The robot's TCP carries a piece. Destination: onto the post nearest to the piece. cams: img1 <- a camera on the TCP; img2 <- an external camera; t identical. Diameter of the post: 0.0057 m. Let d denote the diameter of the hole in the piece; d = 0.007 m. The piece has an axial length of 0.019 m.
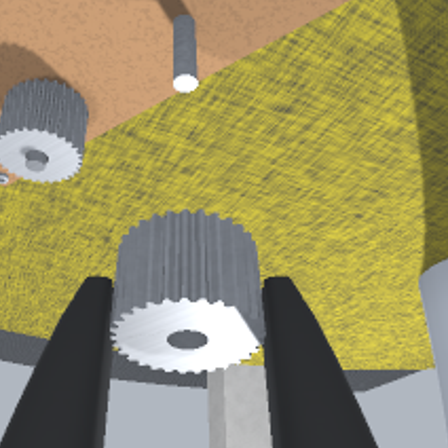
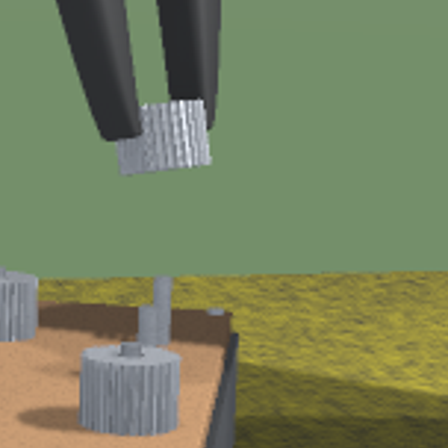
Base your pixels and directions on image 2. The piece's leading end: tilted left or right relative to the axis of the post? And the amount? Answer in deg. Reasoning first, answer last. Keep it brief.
Leading end at (165, 169)
10 mm back along its center line: (160, 135)
If it were straight, that would be at (166, 135)
The difference has a component of 5.9 px left
At about 3.48 px/mm, that's 5.9 / 3.48 = 1.7 mm
Its rear end leans asin(1.7 / 10) = 10° that way, so its leading end points right
Final answer: Right, 10°
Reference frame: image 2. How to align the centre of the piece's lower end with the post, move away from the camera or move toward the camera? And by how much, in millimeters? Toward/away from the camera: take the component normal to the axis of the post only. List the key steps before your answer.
Image 2: leading end at (165, 169), post at (148, 307)
Image 1: leading end at (187, 255), post at (185, 83)
Let g be the gap along the axis, d the offset away from image 2's camera, and s the offset to the right in image 2
s ≈ 3.2 mm
In image 2 it looks 39.6 mm out along the axis: 0.98 g + 0.18 d = 39.6
In image 1 it looks -0.2 mm across the axis (right is positive): 0.75 d + 0.66 s = -0.2
Solving: g = 41.0 mm, d = -3.1 mm
Final answer: Away, 3.1 mm
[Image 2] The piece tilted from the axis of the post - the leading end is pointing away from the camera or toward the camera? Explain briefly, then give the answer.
If it were straight, the piece would be seen about 83° from end-on
It's seen about 91° from end-on
Its rear end leans 91 - 83 = 8° away from the camera, so its leading end points toward the camera
Final answer: Toward
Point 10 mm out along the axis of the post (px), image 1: (185, 117)
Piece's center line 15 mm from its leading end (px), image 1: (187, 322)
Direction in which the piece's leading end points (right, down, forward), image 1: [0.00, -0.59, 0.81]
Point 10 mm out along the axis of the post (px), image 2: (150, 273)
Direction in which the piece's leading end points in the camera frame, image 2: [0.13, 0.99, -0.05]
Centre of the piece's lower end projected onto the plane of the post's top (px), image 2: (159, 309)
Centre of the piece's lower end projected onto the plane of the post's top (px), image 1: (184, 96)
